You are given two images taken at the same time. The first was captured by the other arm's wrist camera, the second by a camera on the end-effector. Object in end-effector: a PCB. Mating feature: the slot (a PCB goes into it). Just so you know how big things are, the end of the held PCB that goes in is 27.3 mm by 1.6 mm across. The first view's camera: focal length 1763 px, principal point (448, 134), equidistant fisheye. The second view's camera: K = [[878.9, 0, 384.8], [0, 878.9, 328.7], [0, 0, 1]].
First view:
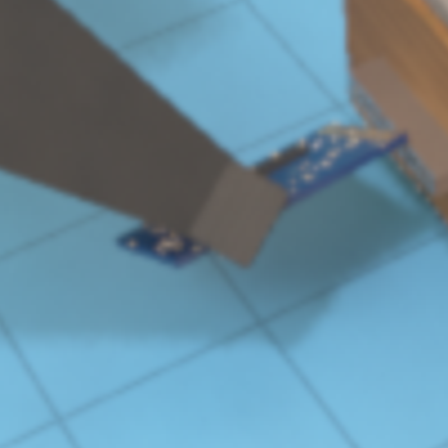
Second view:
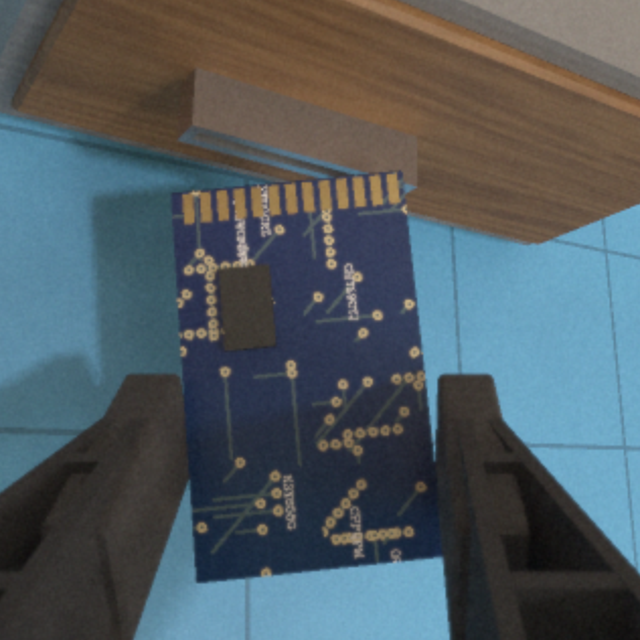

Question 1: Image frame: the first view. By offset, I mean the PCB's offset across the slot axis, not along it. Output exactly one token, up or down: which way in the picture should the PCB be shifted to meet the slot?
down
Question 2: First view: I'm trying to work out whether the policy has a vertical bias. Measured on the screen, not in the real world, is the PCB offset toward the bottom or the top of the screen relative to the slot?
Top
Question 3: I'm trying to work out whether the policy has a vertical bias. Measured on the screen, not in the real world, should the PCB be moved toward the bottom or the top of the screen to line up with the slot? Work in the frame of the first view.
Bottom
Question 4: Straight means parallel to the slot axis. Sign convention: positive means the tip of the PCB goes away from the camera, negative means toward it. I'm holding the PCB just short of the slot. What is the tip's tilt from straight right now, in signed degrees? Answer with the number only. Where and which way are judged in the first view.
5
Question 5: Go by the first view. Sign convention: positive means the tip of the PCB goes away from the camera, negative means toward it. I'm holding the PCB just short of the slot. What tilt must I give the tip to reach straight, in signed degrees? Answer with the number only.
-5
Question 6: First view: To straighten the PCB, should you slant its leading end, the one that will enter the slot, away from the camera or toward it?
toward
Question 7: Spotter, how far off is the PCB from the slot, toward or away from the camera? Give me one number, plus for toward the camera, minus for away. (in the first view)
-2 mm
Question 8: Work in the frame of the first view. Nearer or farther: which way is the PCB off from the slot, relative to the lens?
Farther
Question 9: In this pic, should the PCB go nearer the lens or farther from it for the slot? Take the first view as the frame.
Nearer
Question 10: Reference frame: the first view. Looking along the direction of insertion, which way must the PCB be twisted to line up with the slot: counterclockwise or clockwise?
clockwise
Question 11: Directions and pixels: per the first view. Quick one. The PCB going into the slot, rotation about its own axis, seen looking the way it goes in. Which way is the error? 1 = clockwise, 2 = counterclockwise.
2
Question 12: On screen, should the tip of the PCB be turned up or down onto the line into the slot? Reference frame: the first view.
down
